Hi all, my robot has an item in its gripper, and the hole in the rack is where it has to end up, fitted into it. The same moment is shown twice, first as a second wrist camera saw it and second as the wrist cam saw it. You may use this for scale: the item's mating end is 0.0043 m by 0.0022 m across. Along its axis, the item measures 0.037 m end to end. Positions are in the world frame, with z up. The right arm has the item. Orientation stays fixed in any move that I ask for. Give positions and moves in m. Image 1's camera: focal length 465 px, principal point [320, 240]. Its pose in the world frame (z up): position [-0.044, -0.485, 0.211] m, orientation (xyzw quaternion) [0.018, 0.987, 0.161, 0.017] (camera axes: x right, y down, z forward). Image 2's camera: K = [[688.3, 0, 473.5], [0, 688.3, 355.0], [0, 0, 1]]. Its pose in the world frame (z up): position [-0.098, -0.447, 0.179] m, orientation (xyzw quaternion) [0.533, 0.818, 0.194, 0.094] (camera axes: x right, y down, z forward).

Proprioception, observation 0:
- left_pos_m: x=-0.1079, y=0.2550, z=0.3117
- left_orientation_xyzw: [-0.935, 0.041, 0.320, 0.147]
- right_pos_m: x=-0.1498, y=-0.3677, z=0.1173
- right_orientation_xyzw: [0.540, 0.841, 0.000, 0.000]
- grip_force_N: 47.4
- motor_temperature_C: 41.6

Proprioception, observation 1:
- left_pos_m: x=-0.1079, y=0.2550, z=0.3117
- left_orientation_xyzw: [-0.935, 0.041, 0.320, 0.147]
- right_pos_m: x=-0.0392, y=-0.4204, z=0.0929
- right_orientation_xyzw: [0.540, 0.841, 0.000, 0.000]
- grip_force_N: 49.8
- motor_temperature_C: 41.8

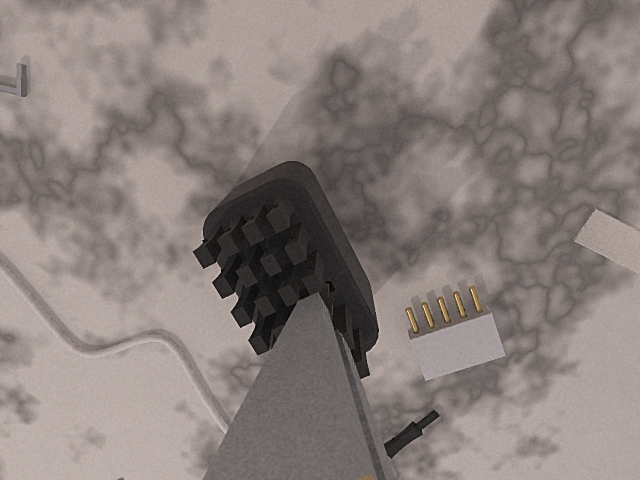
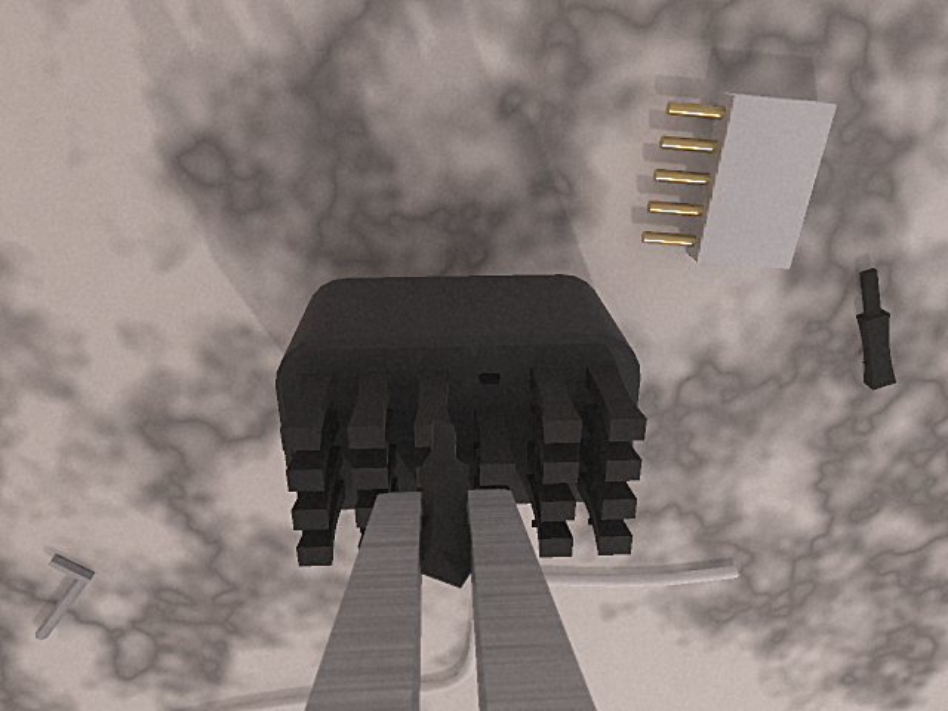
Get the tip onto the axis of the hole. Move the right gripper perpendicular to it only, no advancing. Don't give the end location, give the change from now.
x=-0.0008, y=0.0112, z=0.0000

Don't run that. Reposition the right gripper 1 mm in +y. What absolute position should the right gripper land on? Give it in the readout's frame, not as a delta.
x=-0.0392, y=-0.4194, z=0.0929

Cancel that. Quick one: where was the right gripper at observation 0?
x=-0.1498, y=-0.3677, z=0.1173
